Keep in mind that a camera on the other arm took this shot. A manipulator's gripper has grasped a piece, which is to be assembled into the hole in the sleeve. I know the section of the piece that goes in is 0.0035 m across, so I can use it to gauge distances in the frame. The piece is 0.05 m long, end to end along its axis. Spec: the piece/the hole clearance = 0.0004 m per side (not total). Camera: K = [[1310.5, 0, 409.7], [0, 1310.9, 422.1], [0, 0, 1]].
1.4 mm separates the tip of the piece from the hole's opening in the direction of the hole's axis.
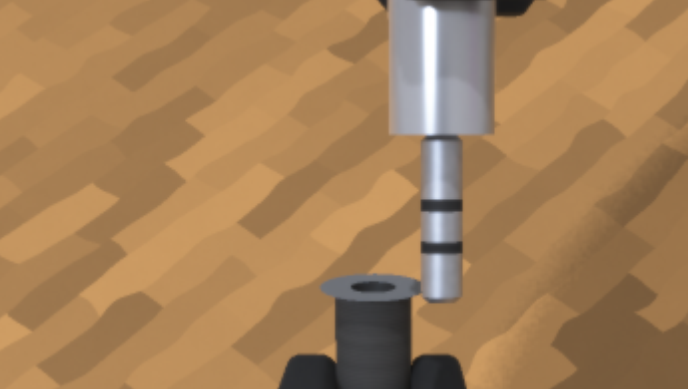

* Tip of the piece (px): (441,301)
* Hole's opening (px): (373,287)
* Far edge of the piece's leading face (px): (441,300)
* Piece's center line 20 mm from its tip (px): (441,60)
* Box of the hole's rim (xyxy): [350, 281, 395, 293]
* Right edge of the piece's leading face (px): (455,301)
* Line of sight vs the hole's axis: 75°
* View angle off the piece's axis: 83°
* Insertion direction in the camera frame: [-0.01, 0.94, 0.35]
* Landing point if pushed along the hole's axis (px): (441,317)
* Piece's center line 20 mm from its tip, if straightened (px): (445,60)
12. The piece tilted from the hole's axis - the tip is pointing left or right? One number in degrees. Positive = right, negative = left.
+1
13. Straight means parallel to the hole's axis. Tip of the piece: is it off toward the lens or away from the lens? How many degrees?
Toward the lens, 8°
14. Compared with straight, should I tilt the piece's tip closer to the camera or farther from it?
Farther from the camera.
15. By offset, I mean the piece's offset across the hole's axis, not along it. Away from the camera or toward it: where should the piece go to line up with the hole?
Away from it
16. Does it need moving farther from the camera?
Yes.
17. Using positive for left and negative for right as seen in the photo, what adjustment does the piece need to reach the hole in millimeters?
+6.1 mm
